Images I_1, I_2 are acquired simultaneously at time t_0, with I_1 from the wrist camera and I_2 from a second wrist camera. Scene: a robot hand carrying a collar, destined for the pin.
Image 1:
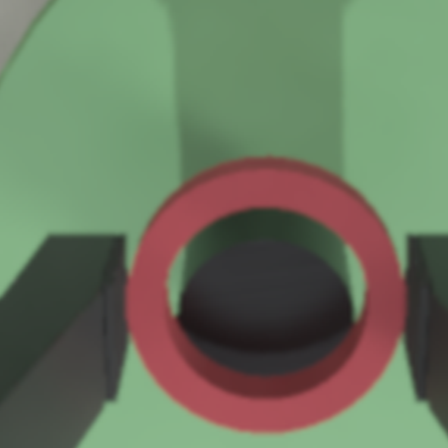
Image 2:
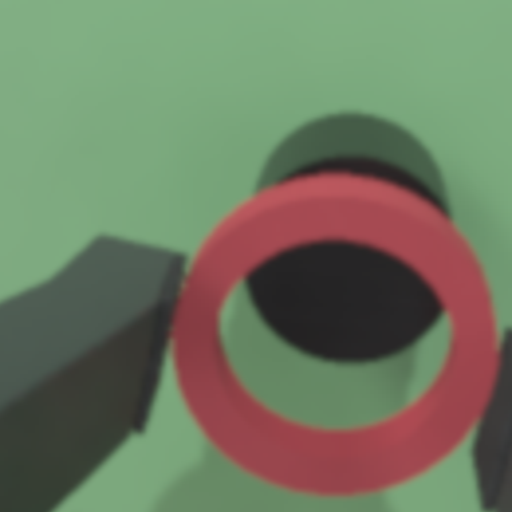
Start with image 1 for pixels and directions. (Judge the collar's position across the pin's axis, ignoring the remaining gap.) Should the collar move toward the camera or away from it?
away
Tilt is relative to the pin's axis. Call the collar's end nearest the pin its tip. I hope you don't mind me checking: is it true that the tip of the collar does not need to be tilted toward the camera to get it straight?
No
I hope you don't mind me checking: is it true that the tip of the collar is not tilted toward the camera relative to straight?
Yes
